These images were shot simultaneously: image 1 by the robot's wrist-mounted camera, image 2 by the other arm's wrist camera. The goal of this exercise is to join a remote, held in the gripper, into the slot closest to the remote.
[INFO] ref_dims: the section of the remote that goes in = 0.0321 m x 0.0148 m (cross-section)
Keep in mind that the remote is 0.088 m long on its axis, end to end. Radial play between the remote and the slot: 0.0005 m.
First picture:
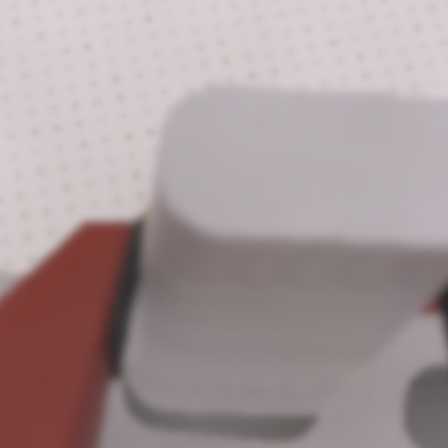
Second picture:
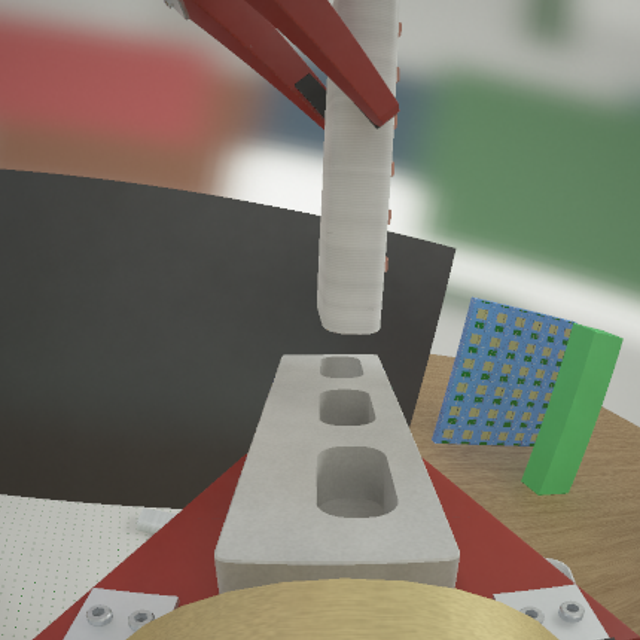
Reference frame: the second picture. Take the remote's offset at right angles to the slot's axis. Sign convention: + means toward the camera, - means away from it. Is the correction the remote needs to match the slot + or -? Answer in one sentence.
The correction is -.

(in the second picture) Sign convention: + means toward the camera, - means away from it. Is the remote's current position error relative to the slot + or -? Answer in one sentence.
The error is +.

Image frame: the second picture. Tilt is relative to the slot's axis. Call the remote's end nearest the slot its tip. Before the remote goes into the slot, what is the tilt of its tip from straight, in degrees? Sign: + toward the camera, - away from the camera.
-7°

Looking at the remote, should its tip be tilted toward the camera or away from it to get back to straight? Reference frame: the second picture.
toward

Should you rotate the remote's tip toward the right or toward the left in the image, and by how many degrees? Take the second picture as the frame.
Toward the right, 3°

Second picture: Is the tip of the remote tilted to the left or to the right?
The tip is tilted to the left.
